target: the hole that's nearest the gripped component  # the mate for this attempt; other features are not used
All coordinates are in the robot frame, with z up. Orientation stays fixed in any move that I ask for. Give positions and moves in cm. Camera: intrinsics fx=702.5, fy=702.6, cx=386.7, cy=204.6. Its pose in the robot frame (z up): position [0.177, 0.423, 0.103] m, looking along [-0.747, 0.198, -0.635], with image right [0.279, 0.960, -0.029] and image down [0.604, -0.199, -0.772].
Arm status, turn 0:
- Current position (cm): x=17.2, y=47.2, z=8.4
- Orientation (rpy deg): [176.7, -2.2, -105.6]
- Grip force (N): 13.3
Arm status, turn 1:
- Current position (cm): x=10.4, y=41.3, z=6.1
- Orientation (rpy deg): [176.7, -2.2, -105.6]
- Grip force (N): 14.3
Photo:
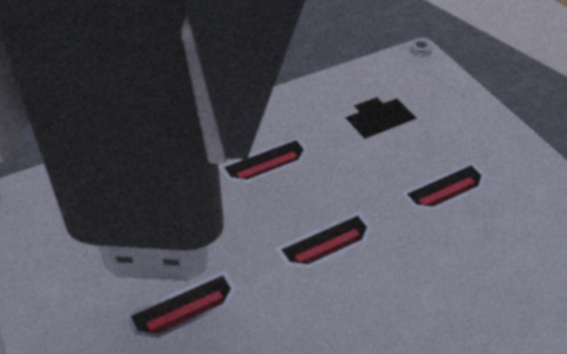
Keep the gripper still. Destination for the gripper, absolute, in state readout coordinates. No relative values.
x=10.4, y=41.3, z=6.1
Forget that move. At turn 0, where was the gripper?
x=17.2, y=47.2, z=8.4
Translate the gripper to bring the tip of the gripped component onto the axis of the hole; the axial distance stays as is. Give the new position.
x=10.7, y=41.6, z=6.0
